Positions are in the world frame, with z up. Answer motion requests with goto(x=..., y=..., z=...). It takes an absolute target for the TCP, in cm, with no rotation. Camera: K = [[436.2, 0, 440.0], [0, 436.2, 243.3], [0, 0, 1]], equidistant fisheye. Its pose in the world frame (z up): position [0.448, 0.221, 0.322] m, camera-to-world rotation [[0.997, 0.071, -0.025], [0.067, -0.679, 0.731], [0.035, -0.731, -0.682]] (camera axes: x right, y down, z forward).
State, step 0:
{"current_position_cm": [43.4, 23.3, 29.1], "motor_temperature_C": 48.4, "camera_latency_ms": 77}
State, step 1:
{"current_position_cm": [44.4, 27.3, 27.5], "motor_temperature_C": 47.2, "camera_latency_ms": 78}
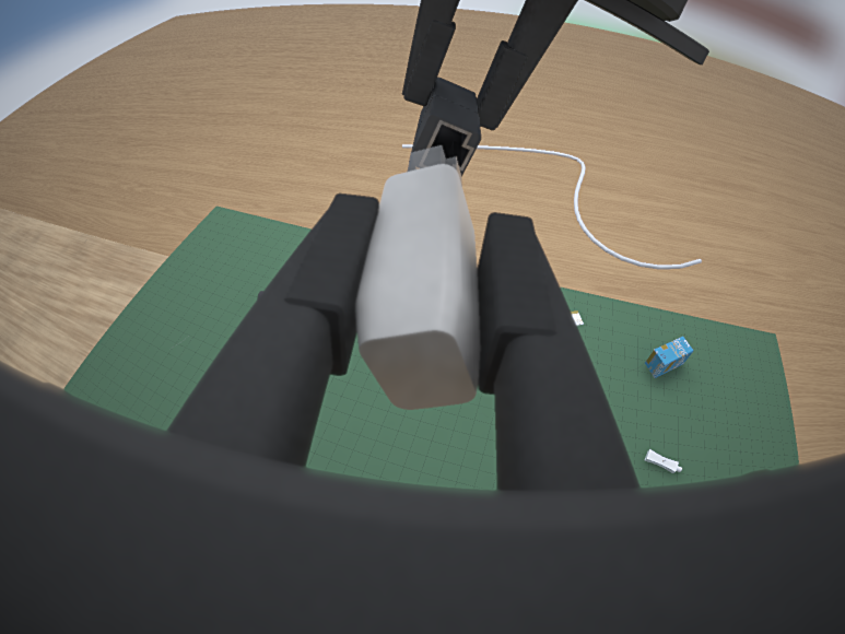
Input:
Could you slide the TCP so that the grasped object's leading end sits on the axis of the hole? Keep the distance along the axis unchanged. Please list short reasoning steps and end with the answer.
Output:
Now at [44.4, 27.3, 27.5]
Move by [0.2, 0.0, -0.2]
x: 44.4 + 0.2 = 44.6
y: 27.3 + 0.0 = 27.3
z: 27.5 - 0.2 = 27.3
=> goto(x=44.6, y=27.3, z=27.3)

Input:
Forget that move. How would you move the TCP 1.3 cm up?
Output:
goto(x=44.4, y=27.3, z=28.8)

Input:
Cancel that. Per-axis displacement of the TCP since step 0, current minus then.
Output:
[1.0, 4.0, -1.6]

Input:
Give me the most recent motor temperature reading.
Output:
47.2 C
